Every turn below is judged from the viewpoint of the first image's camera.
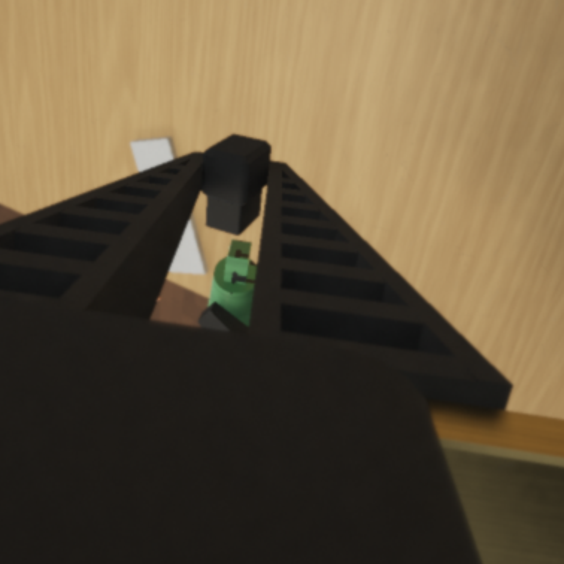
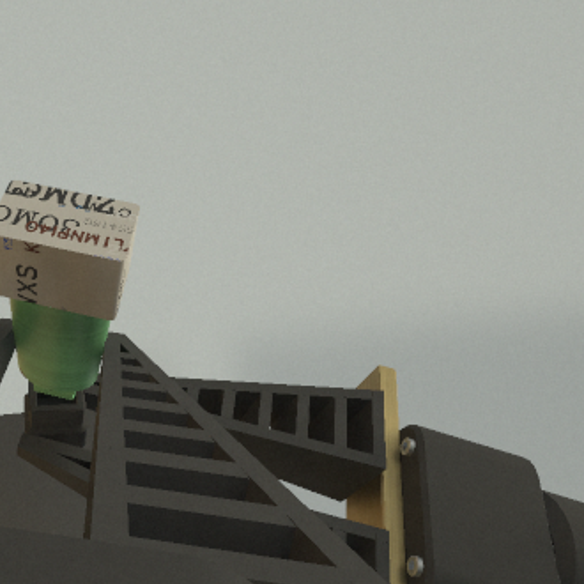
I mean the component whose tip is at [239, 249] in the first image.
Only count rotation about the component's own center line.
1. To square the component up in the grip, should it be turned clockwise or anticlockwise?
clockwise

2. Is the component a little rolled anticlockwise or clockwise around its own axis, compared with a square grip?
anticlockwise

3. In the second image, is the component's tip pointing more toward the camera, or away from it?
away

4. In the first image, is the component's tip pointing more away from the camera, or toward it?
toward
